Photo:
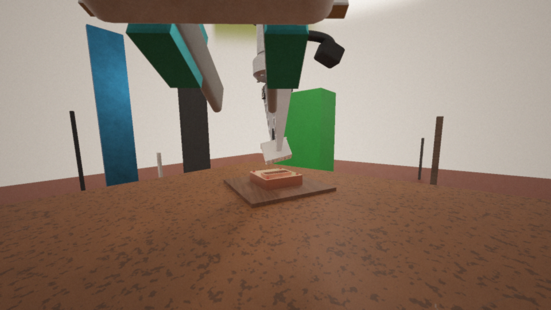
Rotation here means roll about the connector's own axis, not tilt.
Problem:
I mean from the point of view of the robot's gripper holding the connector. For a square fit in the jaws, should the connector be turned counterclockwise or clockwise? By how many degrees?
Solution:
4 deg counterclockwise
